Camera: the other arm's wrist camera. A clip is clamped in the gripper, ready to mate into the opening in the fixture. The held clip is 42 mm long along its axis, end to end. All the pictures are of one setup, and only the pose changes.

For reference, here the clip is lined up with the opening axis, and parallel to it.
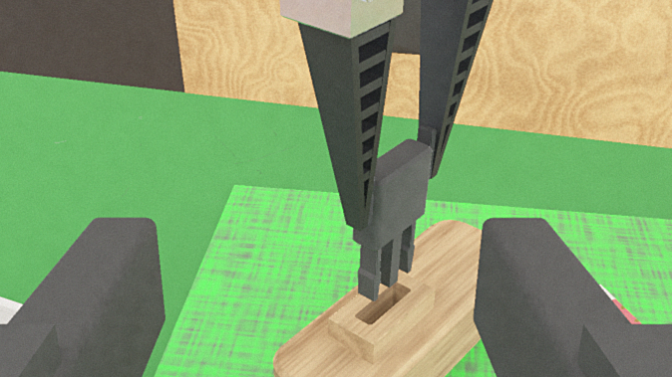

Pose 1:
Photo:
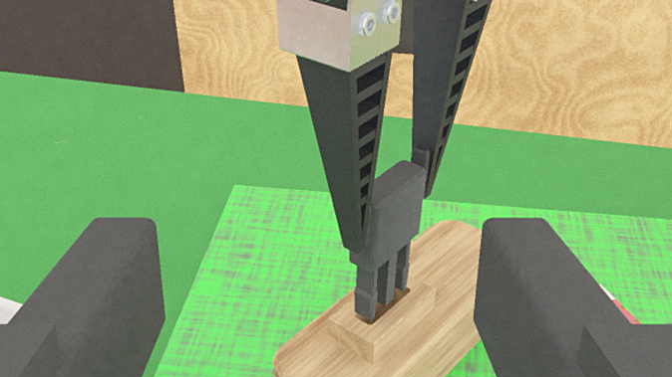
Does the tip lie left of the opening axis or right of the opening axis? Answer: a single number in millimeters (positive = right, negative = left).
-0.8
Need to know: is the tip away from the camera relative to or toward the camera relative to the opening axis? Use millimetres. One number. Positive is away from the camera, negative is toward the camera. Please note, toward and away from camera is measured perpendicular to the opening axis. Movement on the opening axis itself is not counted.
-1.9
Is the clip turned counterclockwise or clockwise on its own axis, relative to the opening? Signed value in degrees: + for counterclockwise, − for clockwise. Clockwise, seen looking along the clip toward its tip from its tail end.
2
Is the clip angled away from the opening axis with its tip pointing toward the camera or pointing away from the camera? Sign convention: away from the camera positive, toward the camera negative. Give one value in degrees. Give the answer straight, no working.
0
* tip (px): [380, 299]
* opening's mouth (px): [383, 302]
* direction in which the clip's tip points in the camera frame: [0.00, 0.76, 0.65]

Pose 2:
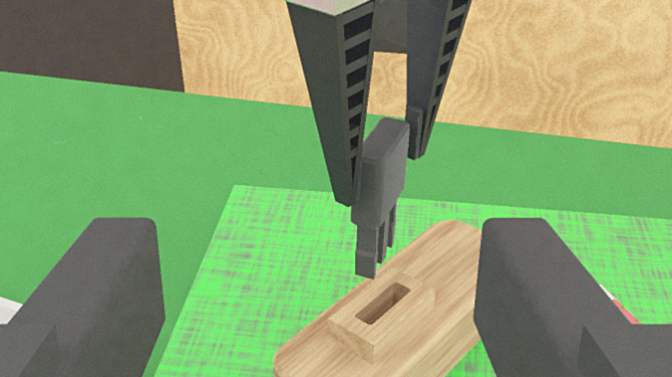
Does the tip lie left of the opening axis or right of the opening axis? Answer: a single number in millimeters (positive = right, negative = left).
-3.7
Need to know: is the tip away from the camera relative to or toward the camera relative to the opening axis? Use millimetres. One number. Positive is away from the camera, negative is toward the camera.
9.6
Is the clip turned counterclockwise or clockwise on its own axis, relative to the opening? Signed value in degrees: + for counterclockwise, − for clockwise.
17
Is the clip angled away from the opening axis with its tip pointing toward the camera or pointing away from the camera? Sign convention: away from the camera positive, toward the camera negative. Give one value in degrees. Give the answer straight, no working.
0
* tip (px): [374, 259]
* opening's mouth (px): [383, 302]
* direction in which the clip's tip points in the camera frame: [0.00, 0.76, 0.65]

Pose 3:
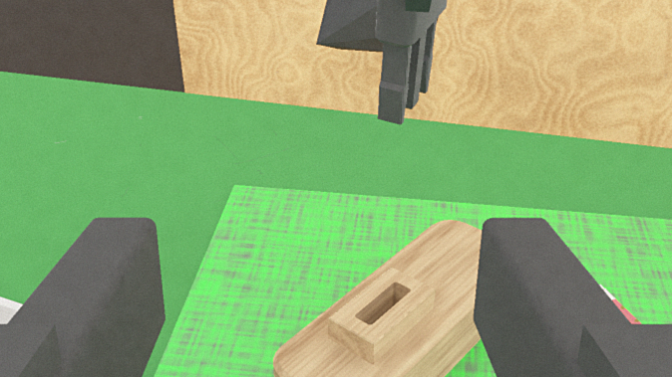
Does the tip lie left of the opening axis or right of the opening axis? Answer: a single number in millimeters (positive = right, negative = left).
1.1
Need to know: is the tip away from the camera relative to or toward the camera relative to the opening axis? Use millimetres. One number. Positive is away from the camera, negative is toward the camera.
-1.9
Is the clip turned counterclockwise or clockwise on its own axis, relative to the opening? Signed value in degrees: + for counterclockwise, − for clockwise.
14
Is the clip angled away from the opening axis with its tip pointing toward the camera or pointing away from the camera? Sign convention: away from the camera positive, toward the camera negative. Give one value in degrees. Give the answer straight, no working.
2
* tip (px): [403, 104]
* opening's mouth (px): [383, 302]
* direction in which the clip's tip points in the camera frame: [-0.01, 0.73, 0.68]

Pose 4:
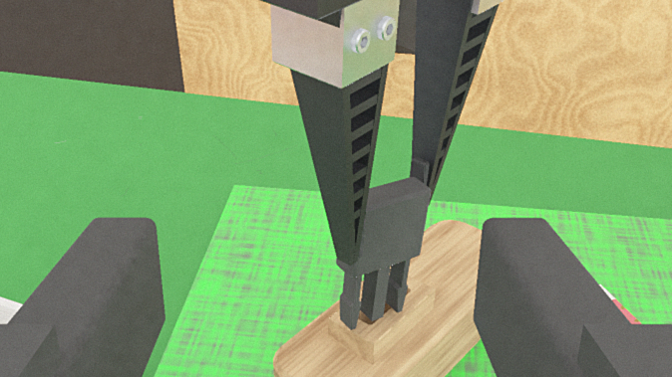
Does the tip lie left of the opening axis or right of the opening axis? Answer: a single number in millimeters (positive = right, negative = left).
-3.4
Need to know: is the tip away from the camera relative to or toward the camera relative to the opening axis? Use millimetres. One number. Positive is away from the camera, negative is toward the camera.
-7.5
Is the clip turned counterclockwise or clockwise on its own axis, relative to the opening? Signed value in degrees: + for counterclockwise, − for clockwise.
-18
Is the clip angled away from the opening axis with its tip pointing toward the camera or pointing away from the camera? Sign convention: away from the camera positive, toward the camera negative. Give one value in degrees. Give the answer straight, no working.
-4
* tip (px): [371, 314]
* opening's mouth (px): [383, 302]
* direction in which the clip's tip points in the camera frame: [-0.06, 0.79, 0.61]

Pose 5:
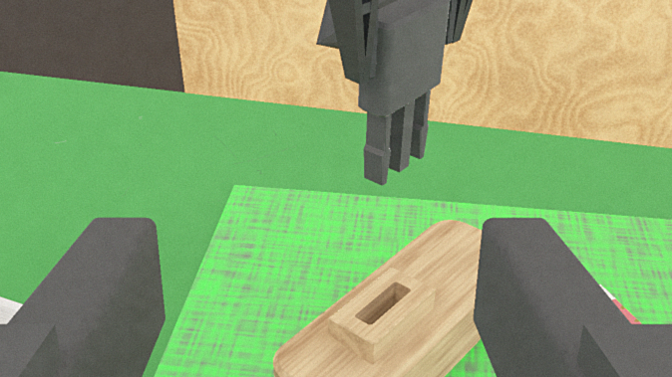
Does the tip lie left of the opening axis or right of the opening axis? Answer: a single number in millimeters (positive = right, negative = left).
0.1
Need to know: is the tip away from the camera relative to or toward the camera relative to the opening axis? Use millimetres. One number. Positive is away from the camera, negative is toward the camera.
-0.1
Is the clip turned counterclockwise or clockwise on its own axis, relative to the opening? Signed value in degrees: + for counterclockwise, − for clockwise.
0
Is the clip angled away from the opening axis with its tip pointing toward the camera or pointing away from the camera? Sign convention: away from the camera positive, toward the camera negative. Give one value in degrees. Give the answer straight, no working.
0
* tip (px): [394, 166]
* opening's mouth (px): [383, 302]
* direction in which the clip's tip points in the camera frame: [0.00, 0.76, 0.65]

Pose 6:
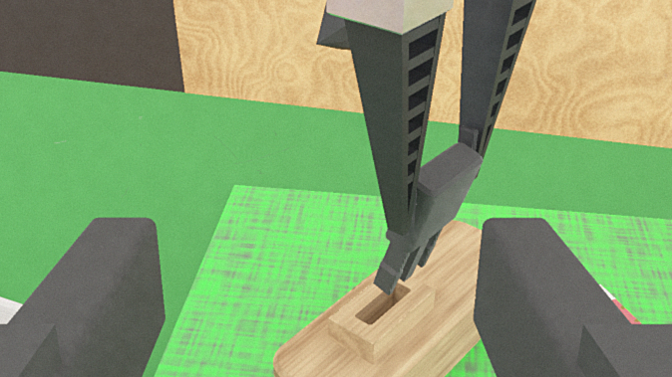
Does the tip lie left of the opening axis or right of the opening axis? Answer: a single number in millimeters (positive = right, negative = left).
4.1
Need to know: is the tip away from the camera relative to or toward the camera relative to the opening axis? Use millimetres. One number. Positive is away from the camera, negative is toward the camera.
-0.2
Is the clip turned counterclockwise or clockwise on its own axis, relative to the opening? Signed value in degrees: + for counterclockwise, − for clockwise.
0
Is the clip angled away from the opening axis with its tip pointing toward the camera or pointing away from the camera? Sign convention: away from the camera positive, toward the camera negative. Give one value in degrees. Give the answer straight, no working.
7
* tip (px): [399, 273]
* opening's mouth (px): [383, 302]
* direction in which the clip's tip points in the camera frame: [-0.21, 0.63, 0.74]

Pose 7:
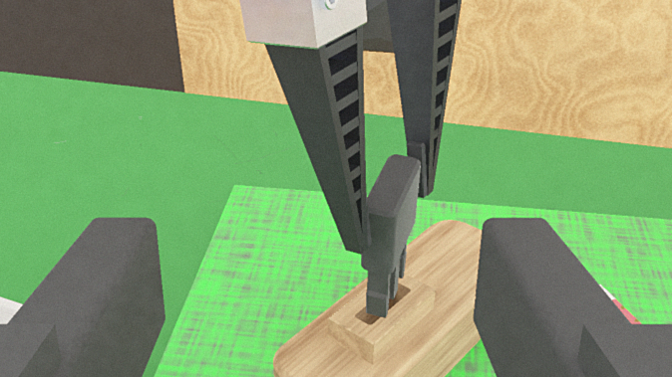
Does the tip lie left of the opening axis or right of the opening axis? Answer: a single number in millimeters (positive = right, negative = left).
0.4
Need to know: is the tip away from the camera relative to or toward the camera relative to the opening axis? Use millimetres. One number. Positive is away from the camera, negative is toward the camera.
-2.8
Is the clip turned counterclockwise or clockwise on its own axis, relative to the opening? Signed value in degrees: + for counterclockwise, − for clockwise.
19
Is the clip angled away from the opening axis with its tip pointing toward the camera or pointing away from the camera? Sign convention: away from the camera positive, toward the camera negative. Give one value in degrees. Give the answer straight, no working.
6
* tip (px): [385, 293]
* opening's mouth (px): [383, 302]
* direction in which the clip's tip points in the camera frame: [0.02, 0.69, 0.73]
